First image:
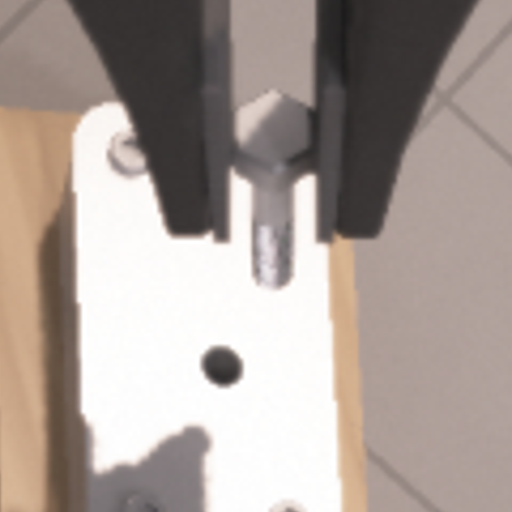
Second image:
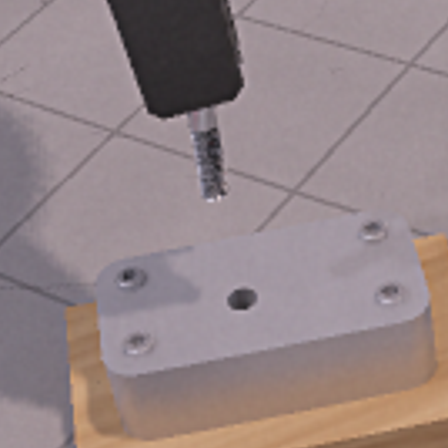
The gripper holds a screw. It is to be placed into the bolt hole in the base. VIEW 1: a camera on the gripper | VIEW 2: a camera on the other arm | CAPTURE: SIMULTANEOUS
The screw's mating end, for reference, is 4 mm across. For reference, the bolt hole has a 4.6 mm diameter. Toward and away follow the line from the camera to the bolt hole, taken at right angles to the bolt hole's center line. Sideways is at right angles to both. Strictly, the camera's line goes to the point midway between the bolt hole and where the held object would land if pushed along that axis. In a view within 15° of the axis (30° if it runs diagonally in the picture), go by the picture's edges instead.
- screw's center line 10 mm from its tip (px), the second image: (204, 129)
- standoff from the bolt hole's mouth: 20.6 mm
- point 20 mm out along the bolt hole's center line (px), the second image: (220, 194)
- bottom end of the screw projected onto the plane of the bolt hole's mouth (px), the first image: (226, 373)

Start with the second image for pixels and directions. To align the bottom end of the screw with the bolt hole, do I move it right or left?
right

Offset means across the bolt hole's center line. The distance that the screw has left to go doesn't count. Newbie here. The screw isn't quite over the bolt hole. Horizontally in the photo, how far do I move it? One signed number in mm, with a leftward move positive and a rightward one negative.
-0.7 mm
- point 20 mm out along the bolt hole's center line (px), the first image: (266, 267)
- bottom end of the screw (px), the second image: (215, 194)
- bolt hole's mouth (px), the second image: (242, 299)

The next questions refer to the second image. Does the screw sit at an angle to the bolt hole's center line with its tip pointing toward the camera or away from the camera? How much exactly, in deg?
toward, 12.9°
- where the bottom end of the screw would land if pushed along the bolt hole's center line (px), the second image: (237, 301)
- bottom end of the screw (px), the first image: (273, 271)
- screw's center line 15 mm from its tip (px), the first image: (273, 174)
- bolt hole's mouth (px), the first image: (222, 366)
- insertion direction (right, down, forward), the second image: [0.06, 0.80, 0.60]
